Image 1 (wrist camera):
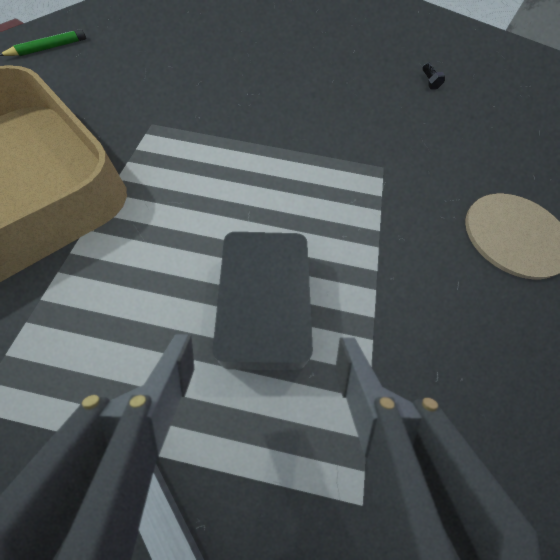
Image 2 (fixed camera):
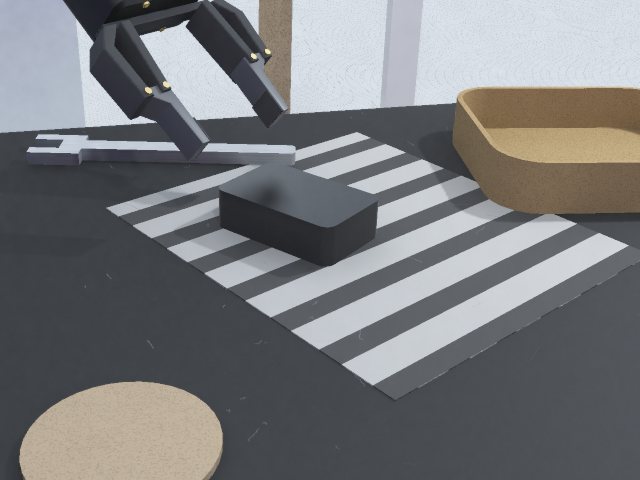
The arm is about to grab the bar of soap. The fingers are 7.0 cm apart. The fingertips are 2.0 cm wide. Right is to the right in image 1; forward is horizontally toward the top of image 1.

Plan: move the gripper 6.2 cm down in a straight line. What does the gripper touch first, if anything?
The table
